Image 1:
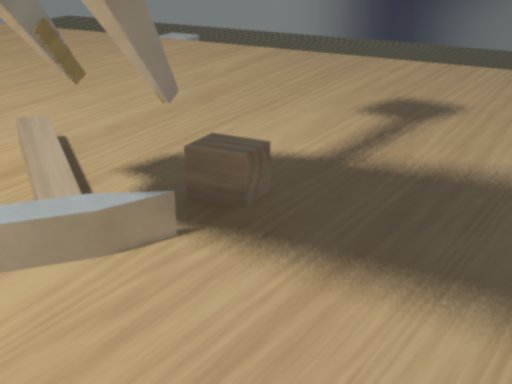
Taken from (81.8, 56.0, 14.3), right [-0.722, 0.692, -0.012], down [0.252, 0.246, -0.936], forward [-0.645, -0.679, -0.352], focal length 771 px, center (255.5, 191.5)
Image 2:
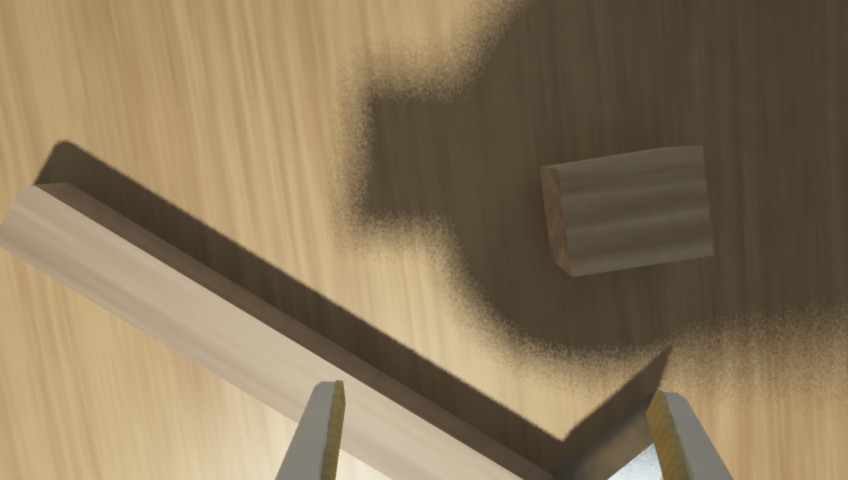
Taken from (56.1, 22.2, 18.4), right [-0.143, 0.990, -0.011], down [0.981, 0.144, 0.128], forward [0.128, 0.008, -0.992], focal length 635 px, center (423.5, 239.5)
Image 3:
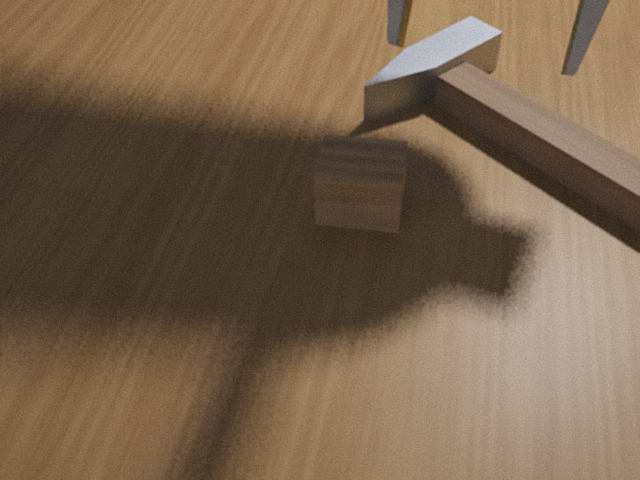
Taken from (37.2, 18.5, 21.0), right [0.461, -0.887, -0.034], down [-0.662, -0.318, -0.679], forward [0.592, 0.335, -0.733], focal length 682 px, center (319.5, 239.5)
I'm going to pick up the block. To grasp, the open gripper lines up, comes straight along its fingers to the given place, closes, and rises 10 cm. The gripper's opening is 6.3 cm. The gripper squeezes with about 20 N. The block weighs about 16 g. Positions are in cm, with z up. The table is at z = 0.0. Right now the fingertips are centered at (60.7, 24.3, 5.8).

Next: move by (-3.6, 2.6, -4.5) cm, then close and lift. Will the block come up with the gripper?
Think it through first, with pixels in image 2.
Open fingertips: (478, 218) and (712, 226)
Their height above the table: 1.4 cm
Way in: clear.
The fingers overlap it by 1.8 cm from their tips.
Width at the pads: 3.6 cm
Once gripped, the pads press on it head-on.
Weight: about 16 g
Center of mass: (620, 207)
The pads can hold that.
Answer: Yes.

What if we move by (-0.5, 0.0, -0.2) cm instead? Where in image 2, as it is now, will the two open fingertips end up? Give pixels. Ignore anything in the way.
(349, 363) and (651, 373)

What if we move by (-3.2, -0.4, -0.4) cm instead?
(346, 236) and (651, 245)

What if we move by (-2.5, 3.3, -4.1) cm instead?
(500, 261) and (738, 269)

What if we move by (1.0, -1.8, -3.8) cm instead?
(290, 365) and (526, 373)

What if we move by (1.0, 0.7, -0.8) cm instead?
(376, 427) and (662, 437)

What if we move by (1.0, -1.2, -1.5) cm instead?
(296, 401) and (568, 410)
